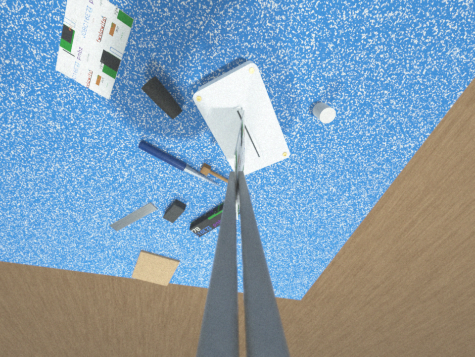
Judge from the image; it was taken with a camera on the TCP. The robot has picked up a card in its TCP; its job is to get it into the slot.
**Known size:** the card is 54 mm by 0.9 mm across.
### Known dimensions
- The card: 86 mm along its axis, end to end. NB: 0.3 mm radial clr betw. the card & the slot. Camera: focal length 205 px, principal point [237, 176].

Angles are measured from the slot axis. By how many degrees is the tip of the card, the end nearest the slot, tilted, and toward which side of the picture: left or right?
6° to the right
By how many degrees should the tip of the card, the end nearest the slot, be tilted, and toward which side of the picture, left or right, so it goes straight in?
6° to the left
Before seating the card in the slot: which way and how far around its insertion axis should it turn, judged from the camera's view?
counterclockwise 24°
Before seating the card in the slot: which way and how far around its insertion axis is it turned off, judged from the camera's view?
clockwise 24°
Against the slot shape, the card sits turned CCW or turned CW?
CW
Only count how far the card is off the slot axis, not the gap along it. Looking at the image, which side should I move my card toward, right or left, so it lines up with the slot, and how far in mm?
Right, 5.0 mm
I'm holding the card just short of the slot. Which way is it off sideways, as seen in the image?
Left.
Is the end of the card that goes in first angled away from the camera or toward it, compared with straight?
toward
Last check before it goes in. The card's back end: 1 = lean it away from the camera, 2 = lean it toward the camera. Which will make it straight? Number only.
2
